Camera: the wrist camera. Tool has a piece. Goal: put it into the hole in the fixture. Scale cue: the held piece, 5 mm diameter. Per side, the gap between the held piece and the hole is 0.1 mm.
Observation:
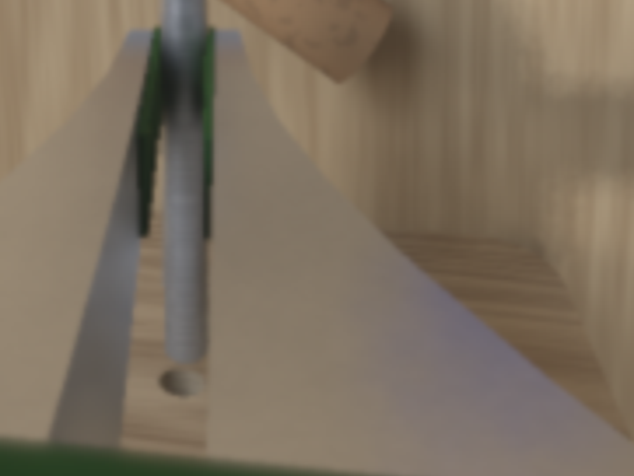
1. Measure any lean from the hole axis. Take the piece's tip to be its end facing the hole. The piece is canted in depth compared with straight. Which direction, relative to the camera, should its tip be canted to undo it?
Toward the camera

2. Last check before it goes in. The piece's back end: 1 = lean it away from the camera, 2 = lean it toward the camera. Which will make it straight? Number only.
1

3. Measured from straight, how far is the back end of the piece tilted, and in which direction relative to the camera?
2°, toward the camera

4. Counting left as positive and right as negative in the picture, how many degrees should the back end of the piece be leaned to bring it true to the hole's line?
-3°

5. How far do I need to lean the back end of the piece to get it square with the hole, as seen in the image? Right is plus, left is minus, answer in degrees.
3°

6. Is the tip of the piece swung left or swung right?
It's swung right.

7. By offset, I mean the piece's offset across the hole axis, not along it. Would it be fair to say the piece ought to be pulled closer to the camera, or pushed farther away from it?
pulled

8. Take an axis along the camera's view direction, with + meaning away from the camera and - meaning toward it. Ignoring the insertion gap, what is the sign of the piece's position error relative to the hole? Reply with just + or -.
+

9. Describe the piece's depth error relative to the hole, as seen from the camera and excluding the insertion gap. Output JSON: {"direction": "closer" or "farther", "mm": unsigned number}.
{"direction": "farther", "mm": 2}
